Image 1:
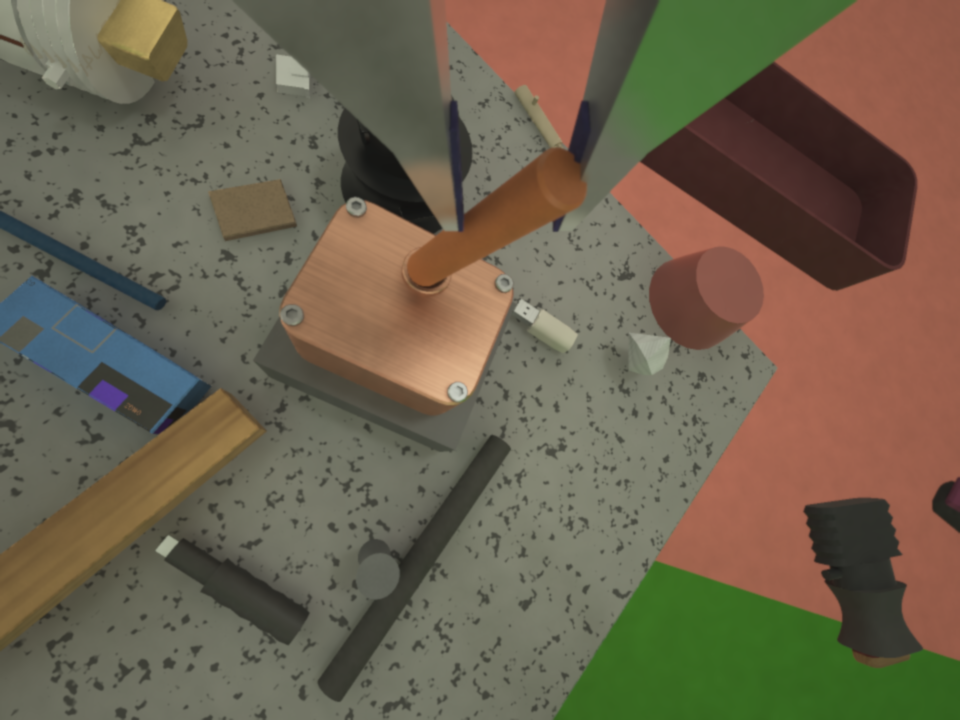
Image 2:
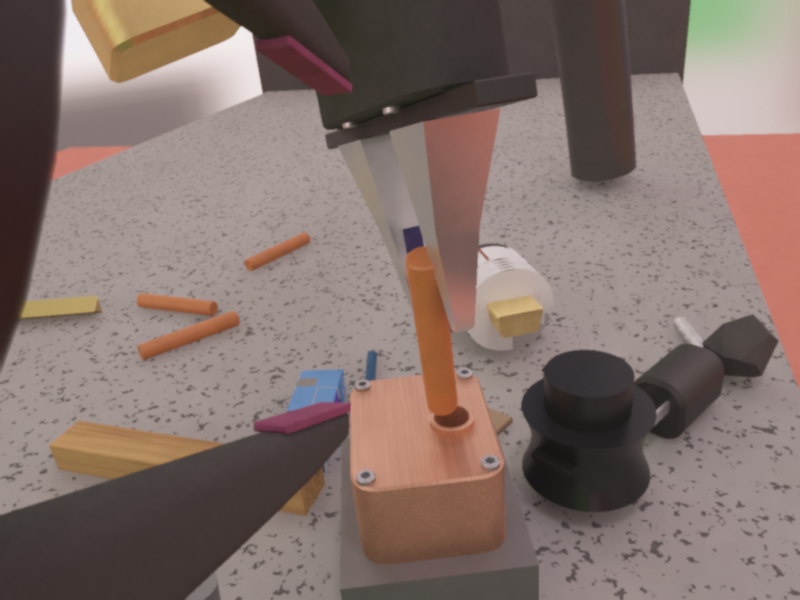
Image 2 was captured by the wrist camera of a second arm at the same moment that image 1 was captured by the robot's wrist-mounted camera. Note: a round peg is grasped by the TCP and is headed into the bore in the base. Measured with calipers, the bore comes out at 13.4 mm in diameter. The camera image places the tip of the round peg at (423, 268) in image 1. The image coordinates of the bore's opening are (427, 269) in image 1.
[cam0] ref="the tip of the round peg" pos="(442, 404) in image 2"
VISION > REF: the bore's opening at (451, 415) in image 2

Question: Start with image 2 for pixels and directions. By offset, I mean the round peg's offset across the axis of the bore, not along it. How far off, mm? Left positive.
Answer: 3 mm
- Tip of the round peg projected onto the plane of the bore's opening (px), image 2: (443, 415)
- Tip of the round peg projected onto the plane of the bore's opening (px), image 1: (421, 275)
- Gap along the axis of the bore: 5 mm
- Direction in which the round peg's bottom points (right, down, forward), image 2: [0.12, 0.73, 0.67]

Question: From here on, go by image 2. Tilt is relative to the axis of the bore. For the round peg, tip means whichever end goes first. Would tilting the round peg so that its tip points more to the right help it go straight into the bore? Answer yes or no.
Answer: no

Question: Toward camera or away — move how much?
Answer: 1 mm toward the camera.

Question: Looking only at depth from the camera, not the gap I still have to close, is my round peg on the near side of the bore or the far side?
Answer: It's on the far side.
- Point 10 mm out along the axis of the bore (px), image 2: (450, 394)
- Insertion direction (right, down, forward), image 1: [-0.26, 0.22, 0.94]
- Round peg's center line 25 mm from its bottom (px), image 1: (455, 248)
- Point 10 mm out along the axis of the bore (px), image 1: (432, 256)
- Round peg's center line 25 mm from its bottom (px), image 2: (436, 359)

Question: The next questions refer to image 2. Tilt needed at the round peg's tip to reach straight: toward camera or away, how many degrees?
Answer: Toward, 16°

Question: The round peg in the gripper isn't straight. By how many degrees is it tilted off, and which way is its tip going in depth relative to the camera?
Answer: 16°, tip away from the camera
